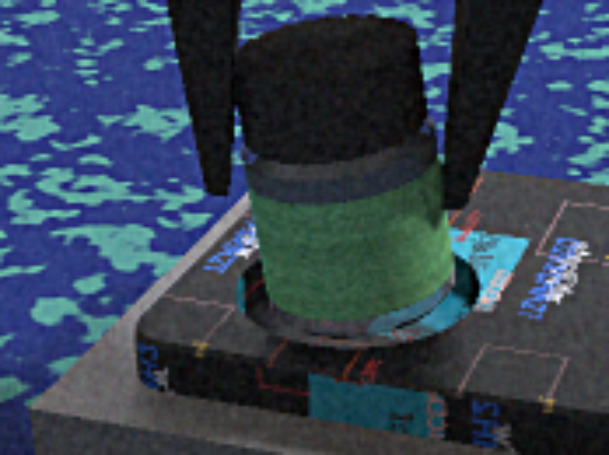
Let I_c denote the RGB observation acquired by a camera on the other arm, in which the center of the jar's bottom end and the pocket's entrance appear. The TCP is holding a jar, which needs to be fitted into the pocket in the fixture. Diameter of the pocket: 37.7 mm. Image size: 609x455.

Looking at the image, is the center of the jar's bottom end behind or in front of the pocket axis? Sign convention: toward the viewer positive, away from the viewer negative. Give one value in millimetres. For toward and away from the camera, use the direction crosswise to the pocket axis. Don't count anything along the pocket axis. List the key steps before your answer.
Bottom at (364, 297), pocket at (358, 286)
Gap along the axis ≈ 1.6 mm
Pushed straight in, it lands at (364, 307)
Its miss has a component of 21.0 px toward the viewer
Scale that way ≈ 3.12 px/mm
Offset = 21.0 / 3.12 = 6.7 mm
So: 6.7
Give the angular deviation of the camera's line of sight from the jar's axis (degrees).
62
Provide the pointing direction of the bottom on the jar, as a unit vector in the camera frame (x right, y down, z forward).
[0.13, 0.91, 0.40]
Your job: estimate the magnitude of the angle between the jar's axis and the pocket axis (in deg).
7
